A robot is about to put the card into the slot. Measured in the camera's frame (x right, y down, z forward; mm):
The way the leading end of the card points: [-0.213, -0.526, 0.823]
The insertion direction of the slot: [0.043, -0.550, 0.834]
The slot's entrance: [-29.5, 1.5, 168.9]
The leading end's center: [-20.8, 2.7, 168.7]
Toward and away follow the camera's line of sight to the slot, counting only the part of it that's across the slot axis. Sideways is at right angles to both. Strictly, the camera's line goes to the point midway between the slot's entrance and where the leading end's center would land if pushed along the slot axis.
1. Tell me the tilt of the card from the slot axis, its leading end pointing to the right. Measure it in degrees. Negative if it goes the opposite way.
-14
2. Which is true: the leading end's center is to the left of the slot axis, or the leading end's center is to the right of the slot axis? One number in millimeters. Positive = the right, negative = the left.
8.6
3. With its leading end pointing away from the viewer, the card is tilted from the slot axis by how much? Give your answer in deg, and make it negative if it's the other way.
5
